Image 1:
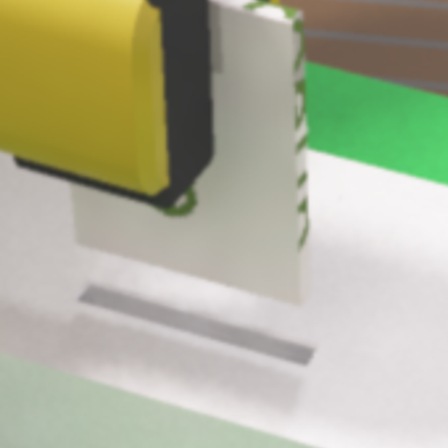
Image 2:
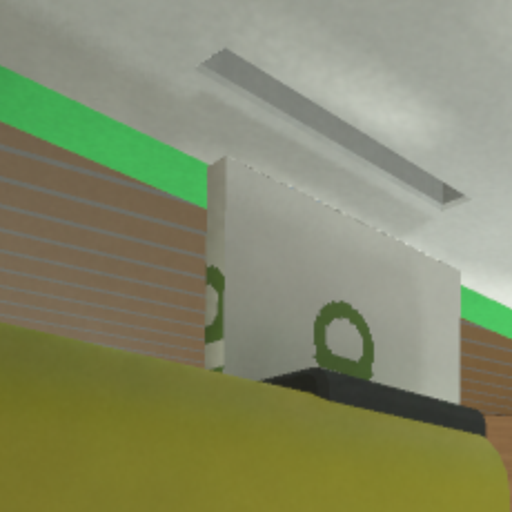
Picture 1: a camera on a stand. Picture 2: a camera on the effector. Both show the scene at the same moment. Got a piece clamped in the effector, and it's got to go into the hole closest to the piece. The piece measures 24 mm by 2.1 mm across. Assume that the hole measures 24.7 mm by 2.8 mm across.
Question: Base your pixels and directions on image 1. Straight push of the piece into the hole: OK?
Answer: Yes. It's lined up and straight, so guide it straight in.
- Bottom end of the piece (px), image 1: (192, 270)
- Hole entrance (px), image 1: (195, 321)
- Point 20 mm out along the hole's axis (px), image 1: (185, 154)
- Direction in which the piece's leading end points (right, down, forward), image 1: [-0.04, 0.79, 0.61]
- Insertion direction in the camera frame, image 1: [-0.04, 0.79, 0.61]
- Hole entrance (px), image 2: (352, 143)
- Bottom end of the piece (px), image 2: (351, 223)
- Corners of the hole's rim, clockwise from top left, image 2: (201, 69), (225, 52), (466, 199), (442, 208)
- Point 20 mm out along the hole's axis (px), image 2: (349, 401)
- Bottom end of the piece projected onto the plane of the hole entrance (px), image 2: (352, 143)
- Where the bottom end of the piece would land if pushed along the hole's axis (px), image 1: (195, 321)
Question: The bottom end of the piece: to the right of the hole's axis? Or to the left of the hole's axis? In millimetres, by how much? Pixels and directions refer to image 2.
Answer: 0.0 mm
